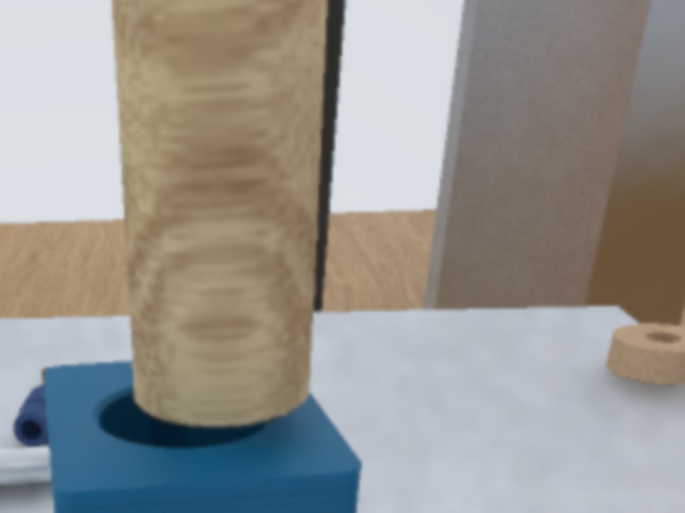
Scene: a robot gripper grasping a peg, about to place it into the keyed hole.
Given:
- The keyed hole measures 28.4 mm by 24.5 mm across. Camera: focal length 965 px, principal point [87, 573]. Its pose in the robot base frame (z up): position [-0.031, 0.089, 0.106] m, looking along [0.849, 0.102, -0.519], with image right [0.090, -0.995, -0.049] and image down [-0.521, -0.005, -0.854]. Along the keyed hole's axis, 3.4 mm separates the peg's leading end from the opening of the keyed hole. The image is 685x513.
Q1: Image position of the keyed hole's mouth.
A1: [182, 411]
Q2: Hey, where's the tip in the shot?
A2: [221, 393]
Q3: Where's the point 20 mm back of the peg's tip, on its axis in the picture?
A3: [219, 247]
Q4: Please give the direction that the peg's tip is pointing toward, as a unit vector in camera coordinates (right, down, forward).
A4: [0.08, 0.84, 0.53]
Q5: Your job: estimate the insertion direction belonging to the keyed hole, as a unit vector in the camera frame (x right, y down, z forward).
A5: [0.05, 0.85, 0.52]
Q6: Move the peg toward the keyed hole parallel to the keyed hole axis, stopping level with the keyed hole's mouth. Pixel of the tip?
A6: [220, 415]
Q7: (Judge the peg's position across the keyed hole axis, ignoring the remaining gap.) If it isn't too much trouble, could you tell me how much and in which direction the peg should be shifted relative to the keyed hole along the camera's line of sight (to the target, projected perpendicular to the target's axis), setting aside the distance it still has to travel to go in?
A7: 2 mm away from the camera
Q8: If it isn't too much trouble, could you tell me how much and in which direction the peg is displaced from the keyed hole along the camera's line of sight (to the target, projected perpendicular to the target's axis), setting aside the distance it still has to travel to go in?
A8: 2 mm toward the camera
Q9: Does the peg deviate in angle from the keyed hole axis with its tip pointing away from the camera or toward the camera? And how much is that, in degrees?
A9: away, 1 degree
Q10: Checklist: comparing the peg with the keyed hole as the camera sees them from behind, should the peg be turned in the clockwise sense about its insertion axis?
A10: No
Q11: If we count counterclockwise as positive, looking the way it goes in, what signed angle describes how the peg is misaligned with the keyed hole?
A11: -10°
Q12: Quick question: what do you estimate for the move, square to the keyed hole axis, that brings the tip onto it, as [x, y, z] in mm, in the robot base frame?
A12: [1.9, 5.3, 0.0]
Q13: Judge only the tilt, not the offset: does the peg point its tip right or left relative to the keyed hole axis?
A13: right
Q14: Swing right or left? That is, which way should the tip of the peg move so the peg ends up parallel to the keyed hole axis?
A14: left
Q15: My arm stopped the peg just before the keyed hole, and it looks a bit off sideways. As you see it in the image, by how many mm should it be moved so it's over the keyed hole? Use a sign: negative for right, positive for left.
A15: +5 mm
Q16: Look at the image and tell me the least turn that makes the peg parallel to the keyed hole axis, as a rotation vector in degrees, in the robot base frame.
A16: [2, 1, 0]
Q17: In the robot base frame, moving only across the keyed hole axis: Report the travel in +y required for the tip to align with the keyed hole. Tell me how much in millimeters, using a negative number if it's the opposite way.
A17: 5
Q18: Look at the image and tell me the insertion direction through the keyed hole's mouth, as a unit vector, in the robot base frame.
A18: [0.00, 0.00, -1.00]
